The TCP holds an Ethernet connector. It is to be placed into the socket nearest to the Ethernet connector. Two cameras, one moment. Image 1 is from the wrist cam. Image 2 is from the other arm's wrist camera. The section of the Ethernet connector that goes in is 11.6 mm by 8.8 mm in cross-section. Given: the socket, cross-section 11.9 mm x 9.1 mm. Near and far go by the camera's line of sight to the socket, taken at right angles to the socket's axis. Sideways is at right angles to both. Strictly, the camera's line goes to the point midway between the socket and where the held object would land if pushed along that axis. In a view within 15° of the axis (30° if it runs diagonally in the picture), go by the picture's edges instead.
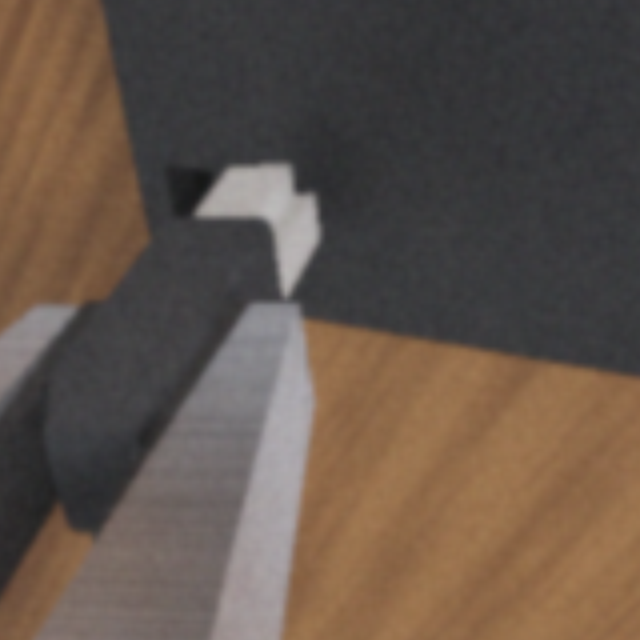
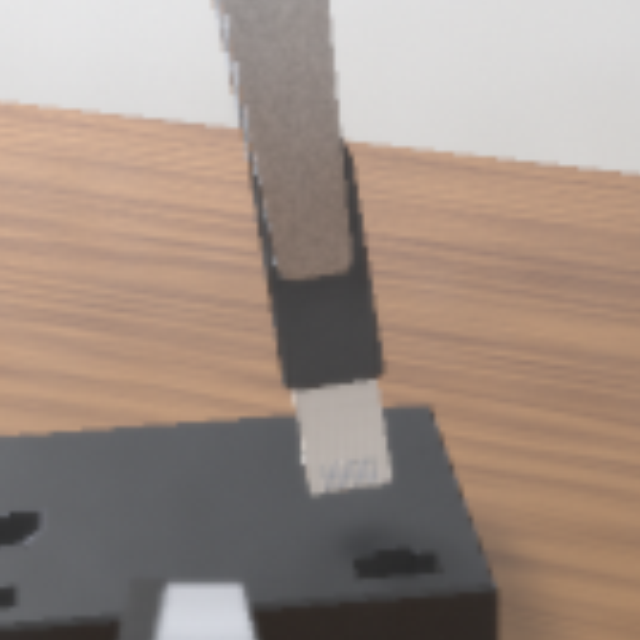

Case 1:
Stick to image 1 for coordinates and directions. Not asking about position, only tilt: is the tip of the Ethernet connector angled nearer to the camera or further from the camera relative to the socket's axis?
further

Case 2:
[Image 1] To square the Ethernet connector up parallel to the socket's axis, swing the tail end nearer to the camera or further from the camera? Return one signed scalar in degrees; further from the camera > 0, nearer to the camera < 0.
17

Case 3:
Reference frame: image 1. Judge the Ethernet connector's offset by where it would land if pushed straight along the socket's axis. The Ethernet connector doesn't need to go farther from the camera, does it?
Yes, it does.

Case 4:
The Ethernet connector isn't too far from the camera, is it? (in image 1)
No, it isn't.
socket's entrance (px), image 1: [196, 213]
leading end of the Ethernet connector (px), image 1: [267, 216]
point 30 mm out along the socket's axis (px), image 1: [35, 352]
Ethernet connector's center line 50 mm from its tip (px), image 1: [106, 474]
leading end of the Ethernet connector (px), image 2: [350, 487]
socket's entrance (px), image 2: [397, 565]
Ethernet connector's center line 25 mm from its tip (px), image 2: [323, 311]
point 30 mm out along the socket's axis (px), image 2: [389, 360]
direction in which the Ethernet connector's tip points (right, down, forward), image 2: [0.15, 0.97, 0.19]
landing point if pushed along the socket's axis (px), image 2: [352, 525]
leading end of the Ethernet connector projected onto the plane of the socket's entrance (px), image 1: [296, 190]

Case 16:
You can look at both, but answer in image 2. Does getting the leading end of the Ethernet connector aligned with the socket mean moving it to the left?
no

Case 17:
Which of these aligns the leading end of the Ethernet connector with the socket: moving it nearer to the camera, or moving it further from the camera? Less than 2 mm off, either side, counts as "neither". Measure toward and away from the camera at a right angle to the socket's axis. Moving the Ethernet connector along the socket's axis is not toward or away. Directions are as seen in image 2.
nearer
